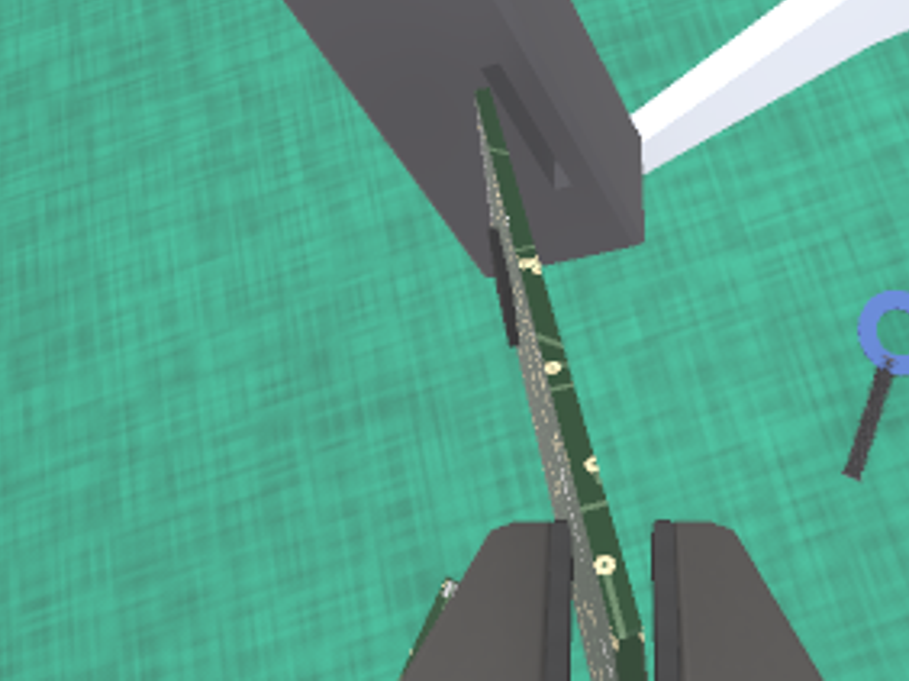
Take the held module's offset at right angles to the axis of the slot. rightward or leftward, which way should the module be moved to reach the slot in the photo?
rightward
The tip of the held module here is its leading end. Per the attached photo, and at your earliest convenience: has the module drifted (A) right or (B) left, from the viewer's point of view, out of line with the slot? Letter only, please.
B
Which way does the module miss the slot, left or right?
left
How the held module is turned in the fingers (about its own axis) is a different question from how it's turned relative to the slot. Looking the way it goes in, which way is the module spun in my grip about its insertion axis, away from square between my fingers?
Counterclockwise
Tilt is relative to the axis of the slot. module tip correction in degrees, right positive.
11
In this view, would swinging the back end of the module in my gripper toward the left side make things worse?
No
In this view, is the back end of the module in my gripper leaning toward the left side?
No
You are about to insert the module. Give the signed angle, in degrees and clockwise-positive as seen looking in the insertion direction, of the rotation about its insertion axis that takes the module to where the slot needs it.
-17°
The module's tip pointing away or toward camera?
away
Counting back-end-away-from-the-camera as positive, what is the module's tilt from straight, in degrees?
-22 degrees
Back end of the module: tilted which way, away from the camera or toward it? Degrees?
Toward the camera, 22°
